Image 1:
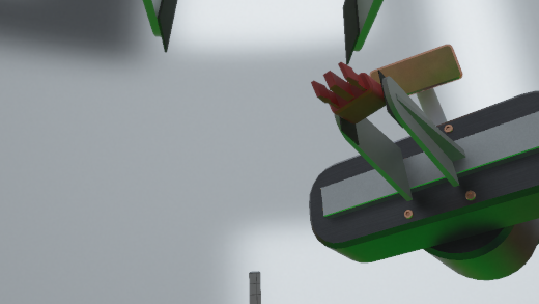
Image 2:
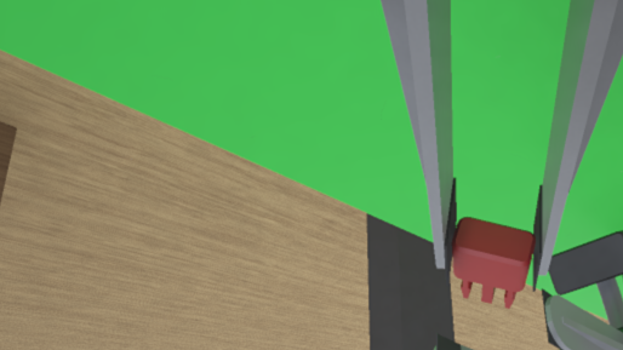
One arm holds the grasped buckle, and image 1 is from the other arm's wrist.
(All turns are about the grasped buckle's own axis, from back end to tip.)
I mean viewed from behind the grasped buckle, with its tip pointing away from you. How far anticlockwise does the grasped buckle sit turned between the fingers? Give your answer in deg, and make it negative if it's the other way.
-10
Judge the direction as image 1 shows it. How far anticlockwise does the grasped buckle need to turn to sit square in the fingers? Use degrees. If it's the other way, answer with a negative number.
-10
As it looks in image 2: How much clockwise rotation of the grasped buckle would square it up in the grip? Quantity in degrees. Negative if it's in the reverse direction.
-10
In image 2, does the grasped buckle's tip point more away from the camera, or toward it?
Away
